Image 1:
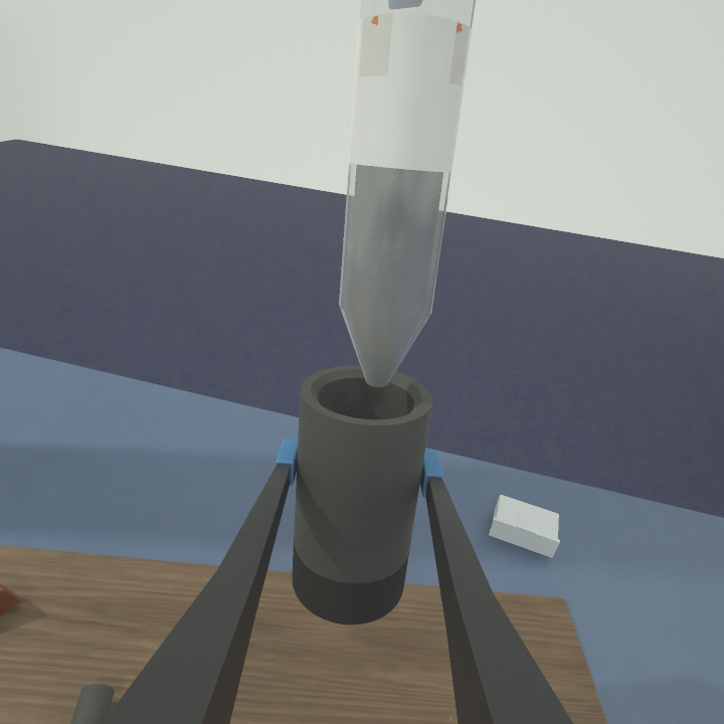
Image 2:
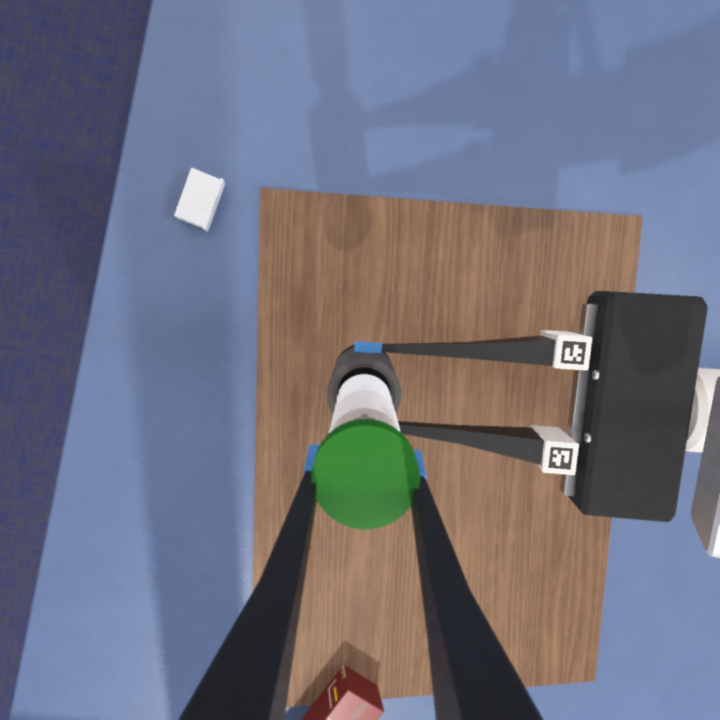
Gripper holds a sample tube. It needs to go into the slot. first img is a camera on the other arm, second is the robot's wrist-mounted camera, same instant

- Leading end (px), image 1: (377, 382)
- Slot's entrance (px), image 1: (366, 392)
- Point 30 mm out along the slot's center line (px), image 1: (376, 291)
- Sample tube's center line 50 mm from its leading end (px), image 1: (396, 202)
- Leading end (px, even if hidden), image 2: (363, 391)
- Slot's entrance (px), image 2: (364, 395)
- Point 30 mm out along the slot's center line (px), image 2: (364, 409)
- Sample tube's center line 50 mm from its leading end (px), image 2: (364, 416)
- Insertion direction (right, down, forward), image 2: [0.01, -0.14, 0.99]
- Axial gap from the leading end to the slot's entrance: 3 mm
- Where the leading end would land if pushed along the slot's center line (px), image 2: (363, 389)
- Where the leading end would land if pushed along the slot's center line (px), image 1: (376, 392)
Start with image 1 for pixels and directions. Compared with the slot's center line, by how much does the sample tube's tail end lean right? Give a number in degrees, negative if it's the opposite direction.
0
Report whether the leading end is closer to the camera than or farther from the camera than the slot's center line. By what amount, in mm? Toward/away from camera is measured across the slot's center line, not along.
0 mm
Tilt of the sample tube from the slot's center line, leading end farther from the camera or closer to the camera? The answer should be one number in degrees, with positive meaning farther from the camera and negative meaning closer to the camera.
0
